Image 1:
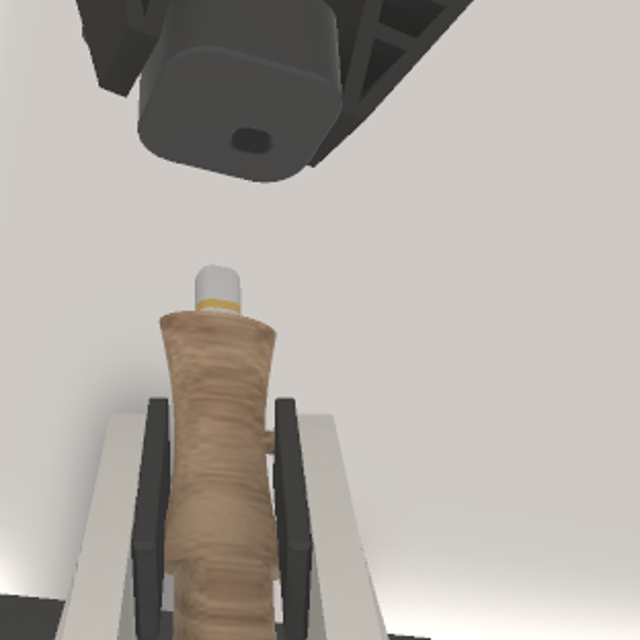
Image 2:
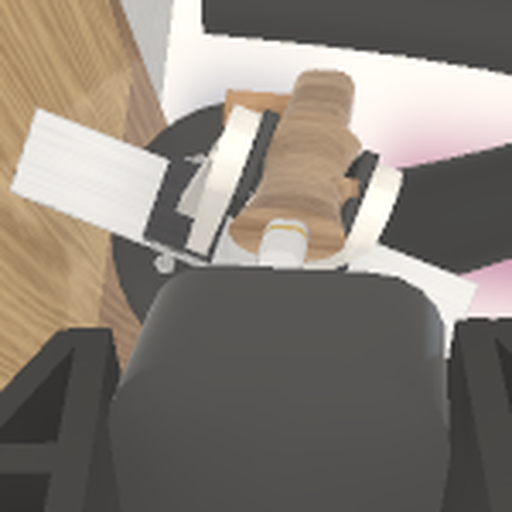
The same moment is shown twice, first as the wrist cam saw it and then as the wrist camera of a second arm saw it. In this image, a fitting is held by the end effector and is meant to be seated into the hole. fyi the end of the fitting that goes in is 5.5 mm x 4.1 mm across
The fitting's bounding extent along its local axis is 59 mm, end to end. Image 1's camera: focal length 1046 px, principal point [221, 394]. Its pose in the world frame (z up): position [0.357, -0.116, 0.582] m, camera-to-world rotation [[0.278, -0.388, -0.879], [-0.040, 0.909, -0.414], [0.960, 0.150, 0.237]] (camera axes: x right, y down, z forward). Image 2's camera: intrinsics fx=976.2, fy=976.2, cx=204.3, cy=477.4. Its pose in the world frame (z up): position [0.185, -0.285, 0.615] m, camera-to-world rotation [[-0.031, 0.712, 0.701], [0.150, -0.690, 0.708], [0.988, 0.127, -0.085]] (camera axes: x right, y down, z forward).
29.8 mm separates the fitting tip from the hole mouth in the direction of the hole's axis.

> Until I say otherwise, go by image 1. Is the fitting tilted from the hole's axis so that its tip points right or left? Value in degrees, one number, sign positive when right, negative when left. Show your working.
Tip at [217, 274]
30 mm back along its center line: [221, 496]
If it were straight, that would be at [217, 495]
The difference has a component of 4.3 px right
At about 8.98 px/mm, that's 4.3 / 8.98 = 0.5 mm
Its rear end leans asin(0.5 / 30) = 1° that way, so its tip points left
=> -1
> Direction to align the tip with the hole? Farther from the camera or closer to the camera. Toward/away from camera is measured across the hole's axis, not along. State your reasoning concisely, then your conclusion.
Tip at [217, 274], hole at [251, 142]
Gap along the axis ≈ 29.8 mm
Pushed straight in, it lands at [217, 97]
Its miss has a component of 45.5 px closer to the camera
Scale that way ≈ 4.96 px/mm
Offset = 45.5 / 4.96 = 9.2 mm
=> Farther
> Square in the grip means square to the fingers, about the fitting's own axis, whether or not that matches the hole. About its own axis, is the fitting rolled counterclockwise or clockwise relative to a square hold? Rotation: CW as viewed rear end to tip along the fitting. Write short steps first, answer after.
Across its tip, its midline runs from [199, 271] to [235, 277]
Square in the fingers, that would run from [198, 274] to [236, 273]
So it's rolled about 18° clockwise
=> Clockwise
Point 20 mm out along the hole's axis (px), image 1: [253, 253]
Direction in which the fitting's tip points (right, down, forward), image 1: [-0.02, -0.88, 0.47]
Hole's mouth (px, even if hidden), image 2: [330, 354]
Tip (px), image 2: [278, 264]
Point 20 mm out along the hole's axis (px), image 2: [343, 253]
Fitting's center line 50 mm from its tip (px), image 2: [318, 117]
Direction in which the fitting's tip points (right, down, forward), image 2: [-0.18, 0.63, -0.76]
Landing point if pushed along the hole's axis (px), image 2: [245, 410]
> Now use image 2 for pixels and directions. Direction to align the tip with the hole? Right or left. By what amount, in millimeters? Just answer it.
Right, 6.8 mm
